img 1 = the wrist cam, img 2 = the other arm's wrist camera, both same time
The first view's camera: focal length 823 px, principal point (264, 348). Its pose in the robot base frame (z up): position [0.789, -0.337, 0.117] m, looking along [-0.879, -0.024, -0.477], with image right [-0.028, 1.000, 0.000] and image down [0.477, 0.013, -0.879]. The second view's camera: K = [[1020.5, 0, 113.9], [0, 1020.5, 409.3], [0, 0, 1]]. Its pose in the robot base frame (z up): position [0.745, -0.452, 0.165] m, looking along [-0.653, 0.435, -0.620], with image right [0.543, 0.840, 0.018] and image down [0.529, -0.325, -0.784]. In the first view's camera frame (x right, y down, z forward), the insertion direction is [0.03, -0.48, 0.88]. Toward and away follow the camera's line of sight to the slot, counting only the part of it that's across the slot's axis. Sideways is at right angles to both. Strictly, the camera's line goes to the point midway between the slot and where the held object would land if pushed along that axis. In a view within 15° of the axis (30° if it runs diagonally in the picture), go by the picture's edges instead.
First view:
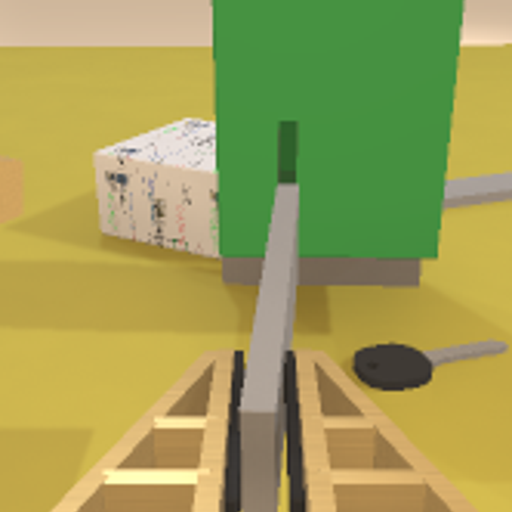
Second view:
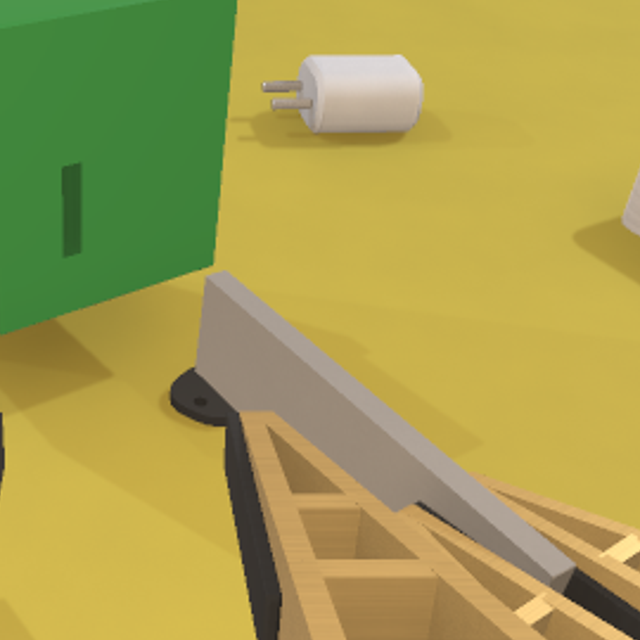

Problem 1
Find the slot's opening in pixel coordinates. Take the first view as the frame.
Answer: (287, 163)
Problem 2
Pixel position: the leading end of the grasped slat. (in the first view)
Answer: (287, 234)
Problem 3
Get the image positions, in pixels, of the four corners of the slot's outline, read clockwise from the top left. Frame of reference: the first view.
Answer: (278, 121), (297, 121), (295, 204), (277, 204)
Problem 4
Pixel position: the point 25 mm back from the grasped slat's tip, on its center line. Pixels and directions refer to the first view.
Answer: (281, 281)
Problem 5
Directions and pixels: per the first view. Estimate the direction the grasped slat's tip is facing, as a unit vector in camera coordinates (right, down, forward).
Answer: [0.07, -0.51, 0.86]
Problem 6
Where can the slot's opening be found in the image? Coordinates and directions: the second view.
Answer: (72, 211)
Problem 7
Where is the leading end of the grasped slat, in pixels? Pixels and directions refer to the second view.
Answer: (209, 321)
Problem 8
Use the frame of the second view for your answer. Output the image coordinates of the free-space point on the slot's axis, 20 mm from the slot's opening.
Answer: (117, 246)
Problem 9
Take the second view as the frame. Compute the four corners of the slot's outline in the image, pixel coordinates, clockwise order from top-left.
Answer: (61, 167), (81, 161), (81, 252), (63, 258)
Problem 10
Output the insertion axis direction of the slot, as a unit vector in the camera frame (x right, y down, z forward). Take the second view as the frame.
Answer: [-0.54, -0.53, 0.65]
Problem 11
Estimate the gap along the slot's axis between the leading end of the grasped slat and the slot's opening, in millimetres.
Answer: 54.9 mm
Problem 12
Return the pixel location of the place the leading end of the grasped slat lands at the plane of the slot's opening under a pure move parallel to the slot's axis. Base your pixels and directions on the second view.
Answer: (72, 214)
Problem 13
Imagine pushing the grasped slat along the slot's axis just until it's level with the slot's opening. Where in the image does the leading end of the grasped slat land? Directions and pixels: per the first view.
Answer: (288, 166)
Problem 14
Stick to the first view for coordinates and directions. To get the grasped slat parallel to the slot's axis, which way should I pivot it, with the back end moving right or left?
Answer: Right
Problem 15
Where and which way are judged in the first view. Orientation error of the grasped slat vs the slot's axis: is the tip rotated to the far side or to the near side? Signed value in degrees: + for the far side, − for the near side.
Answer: -2
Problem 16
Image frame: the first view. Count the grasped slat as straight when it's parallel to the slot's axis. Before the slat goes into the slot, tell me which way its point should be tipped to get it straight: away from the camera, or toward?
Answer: Away
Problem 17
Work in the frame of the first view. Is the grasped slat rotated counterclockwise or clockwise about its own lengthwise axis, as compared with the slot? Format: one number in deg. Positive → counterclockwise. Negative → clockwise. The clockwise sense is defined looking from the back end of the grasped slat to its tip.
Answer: 0
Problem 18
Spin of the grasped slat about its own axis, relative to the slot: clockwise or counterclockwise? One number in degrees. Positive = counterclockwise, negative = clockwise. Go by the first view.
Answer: 0
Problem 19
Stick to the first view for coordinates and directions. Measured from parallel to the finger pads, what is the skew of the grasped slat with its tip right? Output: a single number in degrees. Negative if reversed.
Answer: +4
